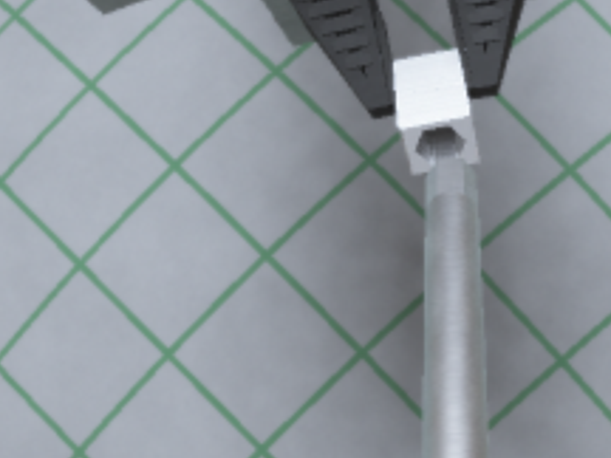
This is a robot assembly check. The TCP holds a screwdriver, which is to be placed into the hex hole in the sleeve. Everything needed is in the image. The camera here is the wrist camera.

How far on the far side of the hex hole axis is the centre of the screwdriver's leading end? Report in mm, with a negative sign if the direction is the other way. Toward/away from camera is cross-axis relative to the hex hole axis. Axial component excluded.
-1.8

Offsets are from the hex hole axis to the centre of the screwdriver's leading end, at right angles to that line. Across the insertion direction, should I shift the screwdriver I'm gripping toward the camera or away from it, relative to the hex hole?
I should shift it away from the camera.

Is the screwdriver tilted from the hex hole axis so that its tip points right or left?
Right

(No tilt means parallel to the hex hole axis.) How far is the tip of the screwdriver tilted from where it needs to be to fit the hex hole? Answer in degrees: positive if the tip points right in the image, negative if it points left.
+4°

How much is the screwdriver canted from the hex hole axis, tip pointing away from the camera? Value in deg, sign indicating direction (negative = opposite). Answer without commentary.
0

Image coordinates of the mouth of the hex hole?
(440, 145)

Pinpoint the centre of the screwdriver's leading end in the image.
(451, 174)

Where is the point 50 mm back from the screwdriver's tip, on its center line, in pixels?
(455, 417)

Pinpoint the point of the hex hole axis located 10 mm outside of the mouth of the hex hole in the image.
(444, 179)

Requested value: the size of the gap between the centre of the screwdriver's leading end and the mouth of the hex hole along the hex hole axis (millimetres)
11.3 mm

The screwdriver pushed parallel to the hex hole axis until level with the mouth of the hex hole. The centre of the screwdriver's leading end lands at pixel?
(445, 136)

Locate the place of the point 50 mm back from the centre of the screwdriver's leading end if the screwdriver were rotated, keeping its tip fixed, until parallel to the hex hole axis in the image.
(484, 412)
